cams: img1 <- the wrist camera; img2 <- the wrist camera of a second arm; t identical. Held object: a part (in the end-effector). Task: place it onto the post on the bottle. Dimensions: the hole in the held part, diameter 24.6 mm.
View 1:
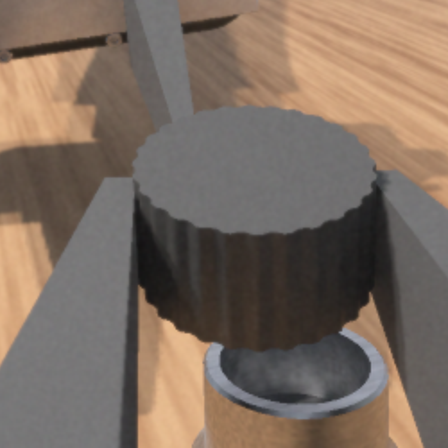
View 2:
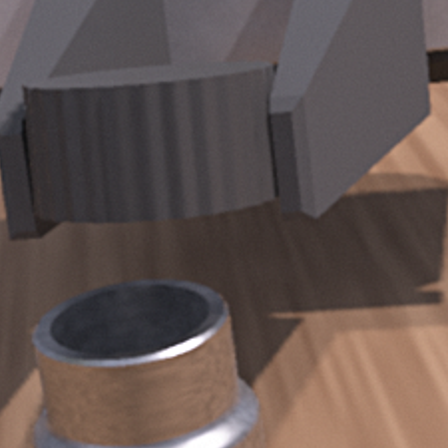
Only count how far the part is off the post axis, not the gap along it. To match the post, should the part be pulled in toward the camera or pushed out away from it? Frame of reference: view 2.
Pulled in
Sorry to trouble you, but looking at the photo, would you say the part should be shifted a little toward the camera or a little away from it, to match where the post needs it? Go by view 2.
toward
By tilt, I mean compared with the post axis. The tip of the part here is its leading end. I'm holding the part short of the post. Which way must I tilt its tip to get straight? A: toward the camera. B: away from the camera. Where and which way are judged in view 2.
B
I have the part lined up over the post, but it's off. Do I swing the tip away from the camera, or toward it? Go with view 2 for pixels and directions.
Away from the camera.
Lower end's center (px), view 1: (254, 268)
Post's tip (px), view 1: (294, 360)
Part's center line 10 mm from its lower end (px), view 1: (253, 199)
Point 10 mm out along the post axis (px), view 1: (292, 286)
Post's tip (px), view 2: (130, 317)
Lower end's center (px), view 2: (159, 201)
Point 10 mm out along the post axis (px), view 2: (117, 241)
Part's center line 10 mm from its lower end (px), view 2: (151, 117)
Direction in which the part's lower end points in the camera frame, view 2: [0.08, 0.99, 0.14]
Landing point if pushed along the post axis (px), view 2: (174, 306)
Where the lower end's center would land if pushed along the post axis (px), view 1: (256, 372)
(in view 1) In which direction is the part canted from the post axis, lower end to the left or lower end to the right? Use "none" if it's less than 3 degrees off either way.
none
